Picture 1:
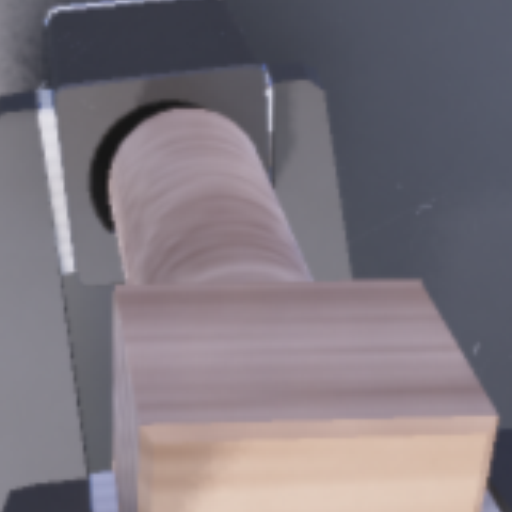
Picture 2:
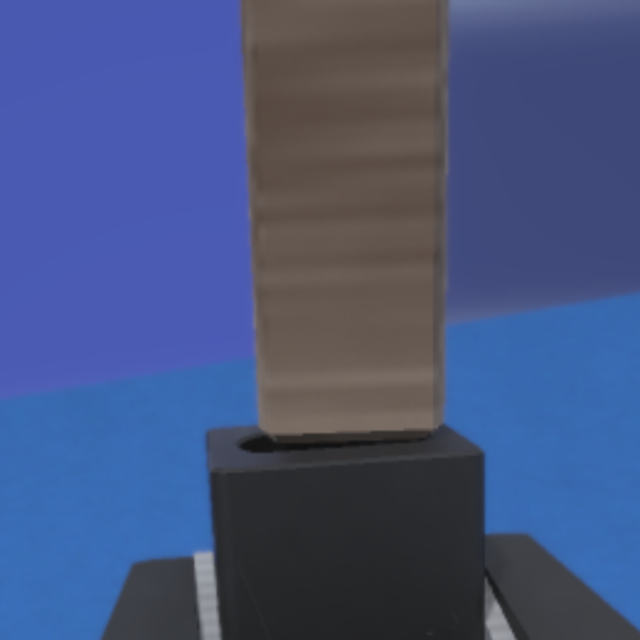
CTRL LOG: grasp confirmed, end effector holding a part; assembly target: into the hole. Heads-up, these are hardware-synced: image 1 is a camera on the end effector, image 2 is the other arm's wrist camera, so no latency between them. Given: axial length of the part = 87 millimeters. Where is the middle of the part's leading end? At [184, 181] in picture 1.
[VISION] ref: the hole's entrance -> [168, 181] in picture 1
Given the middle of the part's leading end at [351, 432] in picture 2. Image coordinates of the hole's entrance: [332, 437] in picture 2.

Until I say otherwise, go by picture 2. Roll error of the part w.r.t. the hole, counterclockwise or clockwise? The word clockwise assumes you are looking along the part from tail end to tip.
clockwise
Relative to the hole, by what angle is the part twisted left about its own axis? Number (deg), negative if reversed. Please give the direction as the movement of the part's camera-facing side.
6
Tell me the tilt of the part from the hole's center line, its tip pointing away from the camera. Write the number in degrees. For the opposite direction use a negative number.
2
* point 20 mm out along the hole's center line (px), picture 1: [183, 235]
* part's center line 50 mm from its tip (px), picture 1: [240, 361]
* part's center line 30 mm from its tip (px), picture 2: [345, 127]
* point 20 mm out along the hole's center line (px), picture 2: [323, 241]
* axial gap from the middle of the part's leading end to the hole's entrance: 0 mm
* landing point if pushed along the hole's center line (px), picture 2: [351, 436]
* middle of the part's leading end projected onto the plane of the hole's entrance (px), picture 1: [184, 180]
